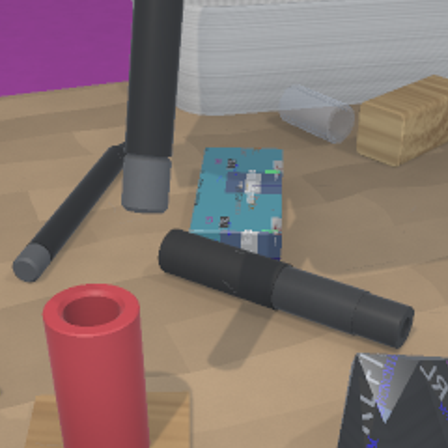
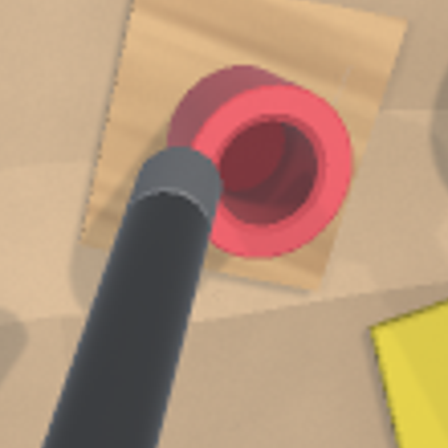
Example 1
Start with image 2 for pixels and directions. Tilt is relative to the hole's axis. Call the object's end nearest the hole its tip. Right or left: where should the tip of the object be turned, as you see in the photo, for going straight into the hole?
left
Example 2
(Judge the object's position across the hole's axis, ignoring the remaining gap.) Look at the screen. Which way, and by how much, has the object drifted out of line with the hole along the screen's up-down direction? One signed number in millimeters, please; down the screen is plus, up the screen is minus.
-2 mm
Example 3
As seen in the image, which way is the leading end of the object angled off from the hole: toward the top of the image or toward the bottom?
top
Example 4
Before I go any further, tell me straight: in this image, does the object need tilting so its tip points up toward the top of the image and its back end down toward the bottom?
No
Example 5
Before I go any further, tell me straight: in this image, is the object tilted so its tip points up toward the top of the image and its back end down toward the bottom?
Yes
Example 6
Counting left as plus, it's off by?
13 mm
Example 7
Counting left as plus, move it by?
-13 mm
